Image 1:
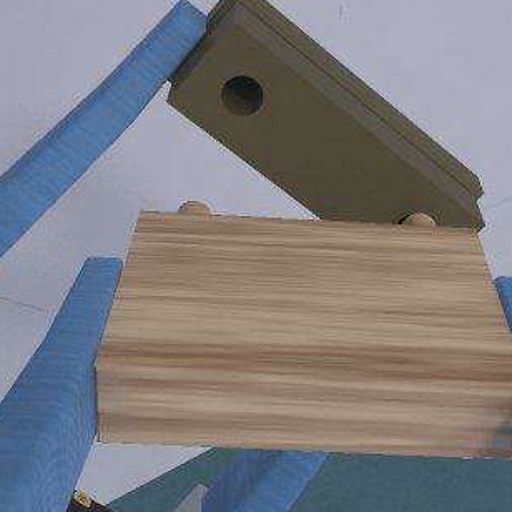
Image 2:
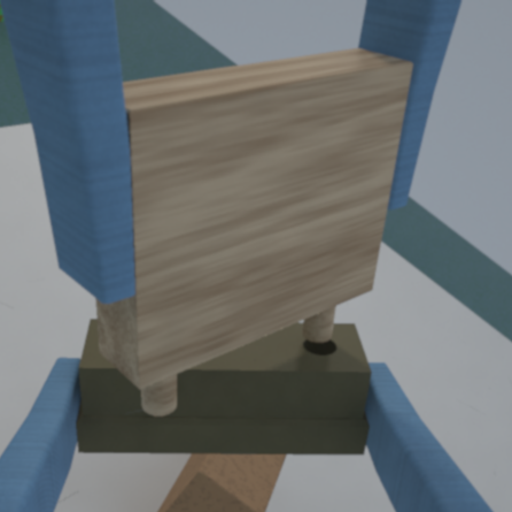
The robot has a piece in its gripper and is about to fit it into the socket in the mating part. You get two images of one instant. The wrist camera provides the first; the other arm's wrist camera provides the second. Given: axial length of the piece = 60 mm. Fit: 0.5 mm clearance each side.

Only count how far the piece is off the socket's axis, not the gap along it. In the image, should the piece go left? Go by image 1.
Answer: No

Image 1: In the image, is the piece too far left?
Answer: Yes

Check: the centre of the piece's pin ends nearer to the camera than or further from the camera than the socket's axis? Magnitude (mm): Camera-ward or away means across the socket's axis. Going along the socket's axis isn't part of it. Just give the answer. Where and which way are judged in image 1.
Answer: Further, 11 mm

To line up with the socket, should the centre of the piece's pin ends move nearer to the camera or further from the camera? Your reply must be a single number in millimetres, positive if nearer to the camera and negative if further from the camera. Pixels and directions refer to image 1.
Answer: 11

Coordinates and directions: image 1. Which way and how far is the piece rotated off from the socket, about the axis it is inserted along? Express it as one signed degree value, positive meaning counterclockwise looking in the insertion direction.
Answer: +37°
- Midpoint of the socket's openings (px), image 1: (331, 166)
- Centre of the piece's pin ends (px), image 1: (306, 221)
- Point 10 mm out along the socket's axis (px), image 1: (333, 188)
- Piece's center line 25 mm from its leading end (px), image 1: (308, 287)
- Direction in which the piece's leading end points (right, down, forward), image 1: [-0.02, -0.48, 0.88]
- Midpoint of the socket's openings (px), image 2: (225, 344)
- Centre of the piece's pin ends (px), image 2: (244, 368)
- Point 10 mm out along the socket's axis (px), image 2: (227, 306)
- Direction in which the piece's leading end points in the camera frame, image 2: [-0.04, 0.83, 0.56]
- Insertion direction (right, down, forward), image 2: [-0.04, 0.83, 0.56]
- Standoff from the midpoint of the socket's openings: 1 mm
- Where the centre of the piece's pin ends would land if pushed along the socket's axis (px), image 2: (243, 374)
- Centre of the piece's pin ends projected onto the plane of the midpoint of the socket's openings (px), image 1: (306, 218)

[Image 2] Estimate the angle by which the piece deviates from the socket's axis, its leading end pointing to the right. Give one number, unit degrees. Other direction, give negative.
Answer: 0

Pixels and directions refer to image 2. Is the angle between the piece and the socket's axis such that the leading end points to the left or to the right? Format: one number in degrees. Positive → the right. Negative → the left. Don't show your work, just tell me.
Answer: 0

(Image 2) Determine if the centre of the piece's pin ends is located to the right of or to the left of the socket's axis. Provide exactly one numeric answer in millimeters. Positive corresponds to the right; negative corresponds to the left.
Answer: 4

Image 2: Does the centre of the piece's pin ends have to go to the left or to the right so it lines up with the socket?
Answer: Left
